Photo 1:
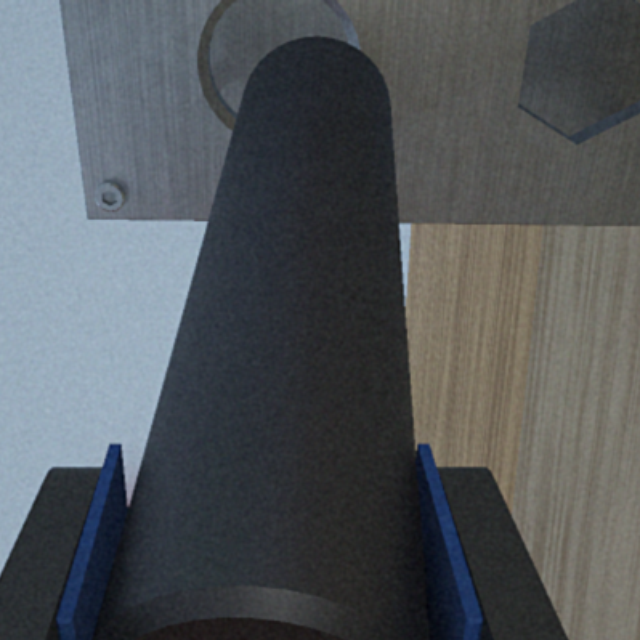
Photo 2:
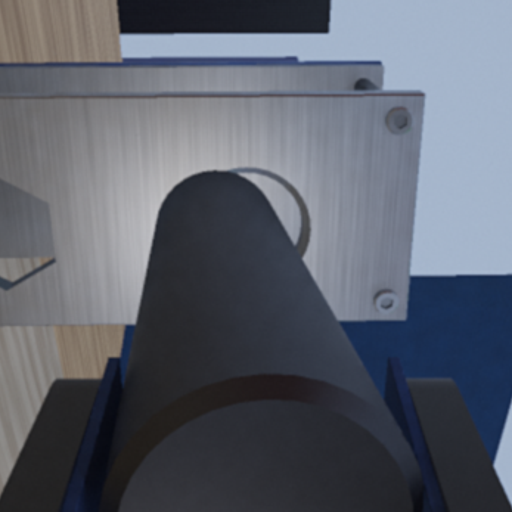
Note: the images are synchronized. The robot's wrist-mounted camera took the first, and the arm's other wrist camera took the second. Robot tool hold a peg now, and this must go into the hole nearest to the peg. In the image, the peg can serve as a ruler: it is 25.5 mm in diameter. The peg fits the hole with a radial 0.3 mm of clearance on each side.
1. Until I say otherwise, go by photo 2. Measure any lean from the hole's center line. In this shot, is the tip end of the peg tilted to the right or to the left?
It's tilted to the left.
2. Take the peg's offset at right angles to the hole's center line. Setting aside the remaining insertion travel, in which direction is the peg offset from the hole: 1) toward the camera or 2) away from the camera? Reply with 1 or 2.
1
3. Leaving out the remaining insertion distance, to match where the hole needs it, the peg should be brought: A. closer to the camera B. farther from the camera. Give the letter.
B
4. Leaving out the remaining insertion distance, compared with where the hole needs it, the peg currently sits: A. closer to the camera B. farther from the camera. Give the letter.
A
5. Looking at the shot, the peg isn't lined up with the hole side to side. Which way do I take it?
Right
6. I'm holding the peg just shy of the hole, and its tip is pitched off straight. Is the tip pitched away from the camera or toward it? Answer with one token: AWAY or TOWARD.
AWAY
